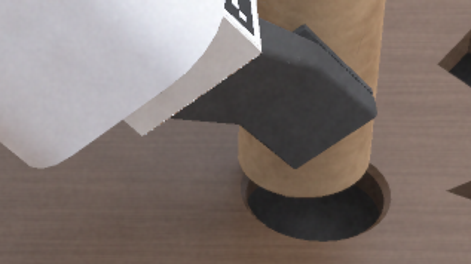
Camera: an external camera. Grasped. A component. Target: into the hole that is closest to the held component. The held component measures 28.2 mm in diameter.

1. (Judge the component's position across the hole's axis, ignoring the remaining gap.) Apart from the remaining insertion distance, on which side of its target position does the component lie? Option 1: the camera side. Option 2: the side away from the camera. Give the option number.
2
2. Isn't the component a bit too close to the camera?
No
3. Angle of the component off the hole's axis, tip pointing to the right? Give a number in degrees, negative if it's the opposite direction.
3
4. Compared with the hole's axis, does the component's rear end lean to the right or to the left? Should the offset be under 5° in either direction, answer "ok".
ok
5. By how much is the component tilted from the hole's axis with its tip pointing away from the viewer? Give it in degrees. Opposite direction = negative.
1
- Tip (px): (303, 161)
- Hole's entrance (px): (315, 191)
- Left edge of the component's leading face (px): (247, 157)
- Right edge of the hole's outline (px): (384, 199)
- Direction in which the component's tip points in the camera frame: [0.09, 0.69, 0.72]
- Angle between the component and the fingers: 40°
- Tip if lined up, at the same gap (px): (316, 184)
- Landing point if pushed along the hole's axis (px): (302, 169)
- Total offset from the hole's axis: 7.9 mm
